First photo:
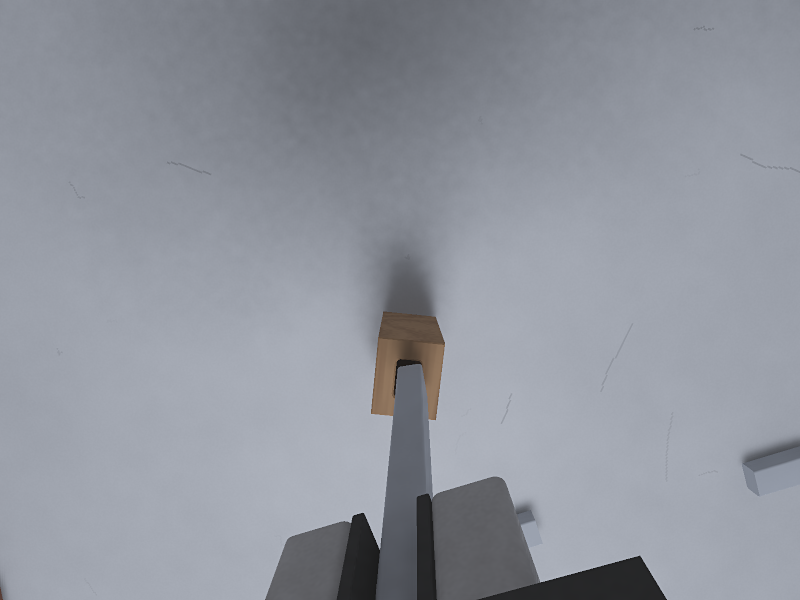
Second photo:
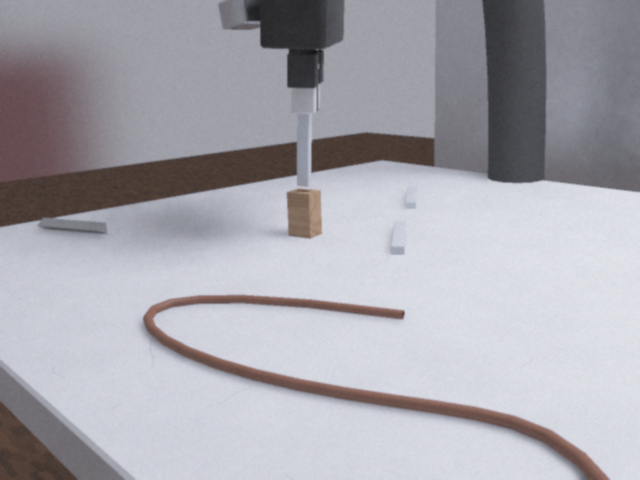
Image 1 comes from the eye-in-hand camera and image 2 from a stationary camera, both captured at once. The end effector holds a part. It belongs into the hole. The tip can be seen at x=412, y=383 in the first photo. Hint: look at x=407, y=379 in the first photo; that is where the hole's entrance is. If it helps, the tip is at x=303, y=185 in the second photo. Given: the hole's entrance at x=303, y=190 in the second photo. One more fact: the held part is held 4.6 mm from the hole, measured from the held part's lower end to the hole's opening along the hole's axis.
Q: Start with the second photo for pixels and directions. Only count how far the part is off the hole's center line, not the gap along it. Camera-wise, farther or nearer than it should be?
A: Farther

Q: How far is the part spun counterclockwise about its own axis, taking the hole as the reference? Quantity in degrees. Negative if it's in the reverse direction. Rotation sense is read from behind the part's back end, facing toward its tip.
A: +16

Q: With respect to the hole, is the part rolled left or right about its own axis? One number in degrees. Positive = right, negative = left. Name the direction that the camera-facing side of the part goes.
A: +16

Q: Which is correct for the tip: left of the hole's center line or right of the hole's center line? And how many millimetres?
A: Right, 0.4 mm

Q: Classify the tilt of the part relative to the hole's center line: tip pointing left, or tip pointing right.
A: Left

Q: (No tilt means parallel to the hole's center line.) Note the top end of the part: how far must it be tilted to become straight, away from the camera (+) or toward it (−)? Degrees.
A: 3°

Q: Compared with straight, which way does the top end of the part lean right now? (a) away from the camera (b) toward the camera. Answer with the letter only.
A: b

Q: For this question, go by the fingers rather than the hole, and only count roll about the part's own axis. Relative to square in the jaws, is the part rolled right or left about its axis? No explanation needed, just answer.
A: Left
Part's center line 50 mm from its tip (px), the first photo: x=411, y=483
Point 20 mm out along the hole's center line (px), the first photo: x=408, y=403
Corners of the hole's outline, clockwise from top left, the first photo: x=397, y=359, x=422, y=361, x=417, y=399, x=393, y=396
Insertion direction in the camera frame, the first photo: [0.00, -0.16, 0.99]
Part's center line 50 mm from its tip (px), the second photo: x=304, y=131
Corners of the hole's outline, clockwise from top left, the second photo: x=295, y=191, x=300, y=189, x=311, y=190, x=306, y=192
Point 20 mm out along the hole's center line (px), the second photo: x=302, y=169
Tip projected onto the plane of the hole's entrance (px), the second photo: x=304, y=190
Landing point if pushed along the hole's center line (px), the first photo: x=412, y=378

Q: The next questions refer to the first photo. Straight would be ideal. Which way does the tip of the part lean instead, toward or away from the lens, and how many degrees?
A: Toward the lens, 4°
